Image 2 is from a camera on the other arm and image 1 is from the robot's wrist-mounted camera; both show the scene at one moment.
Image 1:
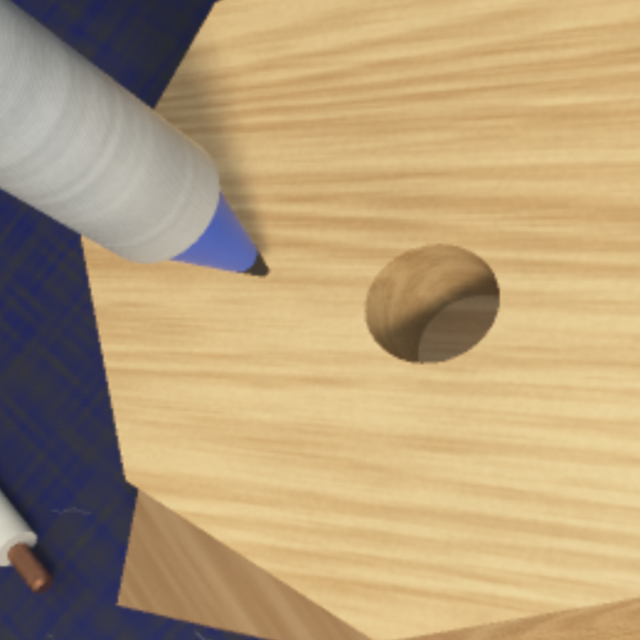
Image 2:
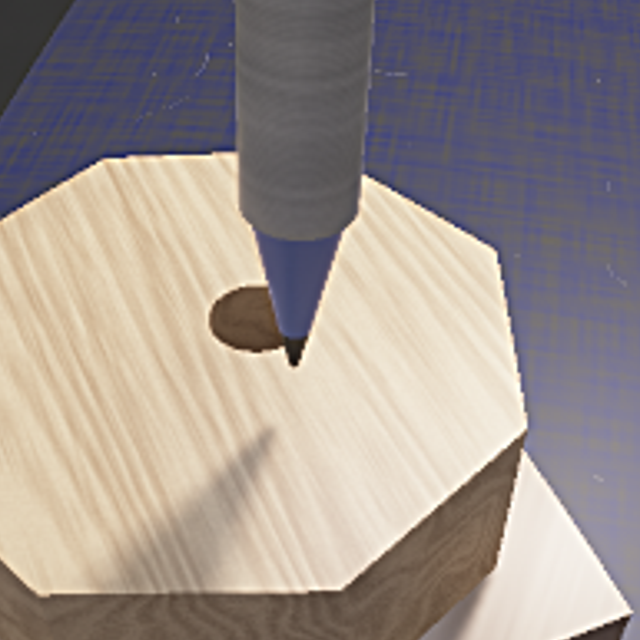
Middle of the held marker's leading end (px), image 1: [263, 271]
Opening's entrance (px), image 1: [430, 303]
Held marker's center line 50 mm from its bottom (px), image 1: [60, 136]
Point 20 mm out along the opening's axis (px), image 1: [376, 253]
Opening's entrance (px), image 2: [257, 317]
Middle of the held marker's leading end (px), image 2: [294, 363]
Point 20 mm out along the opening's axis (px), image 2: [253, 219]
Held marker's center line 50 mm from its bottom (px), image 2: [303, 63]
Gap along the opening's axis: 8 mm
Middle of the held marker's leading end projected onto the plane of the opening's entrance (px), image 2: [294, 399]
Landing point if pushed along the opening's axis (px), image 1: [286, 288]

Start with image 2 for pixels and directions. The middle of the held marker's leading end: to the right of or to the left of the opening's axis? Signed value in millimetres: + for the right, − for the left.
+5

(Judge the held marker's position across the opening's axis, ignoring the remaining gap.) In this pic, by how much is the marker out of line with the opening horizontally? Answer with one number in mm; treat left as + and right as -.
-5 mm

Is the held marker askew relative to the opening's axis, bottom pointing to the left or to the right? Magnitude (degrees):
Left, 2°

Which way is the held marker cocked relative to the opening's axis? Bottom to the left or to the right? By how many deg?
Left, 2°

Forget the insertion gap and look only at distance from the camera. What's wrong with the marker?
Too close to the camera.

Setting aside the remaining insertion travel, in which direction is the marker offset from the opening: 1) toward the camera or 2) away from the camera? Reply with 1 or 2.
1
